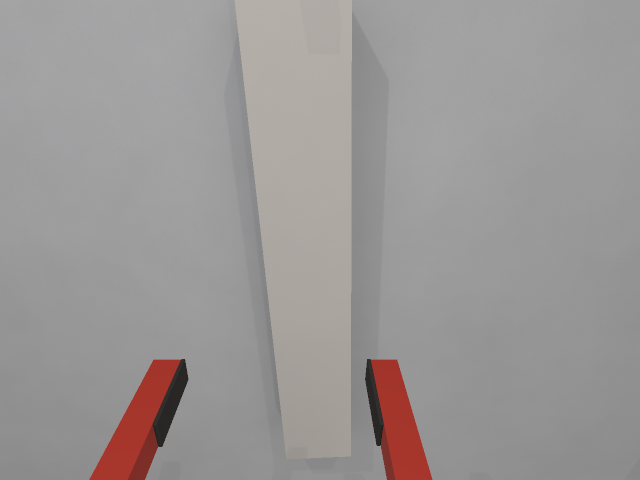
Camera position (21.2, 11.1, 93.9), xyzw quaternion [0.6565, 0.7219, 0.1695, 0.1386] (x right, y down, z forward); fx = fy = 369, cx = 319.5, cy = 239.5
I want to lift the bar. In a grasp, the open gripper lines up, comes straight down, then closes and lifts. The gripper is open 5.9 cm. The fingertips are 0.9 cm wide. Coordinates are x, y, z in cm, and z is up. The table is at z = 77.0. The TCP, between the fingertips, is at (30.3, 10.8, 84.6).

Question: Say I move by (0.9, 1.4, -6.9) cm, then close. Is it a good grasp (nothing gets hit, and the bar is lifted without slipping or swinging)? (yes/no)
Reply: yes

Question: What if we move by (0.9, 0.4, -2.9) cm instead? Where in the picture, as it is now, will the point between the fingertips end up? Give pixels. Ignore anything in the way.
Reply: (290, 333)

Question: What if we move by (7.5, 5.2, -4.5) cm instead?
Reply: (374, 418)
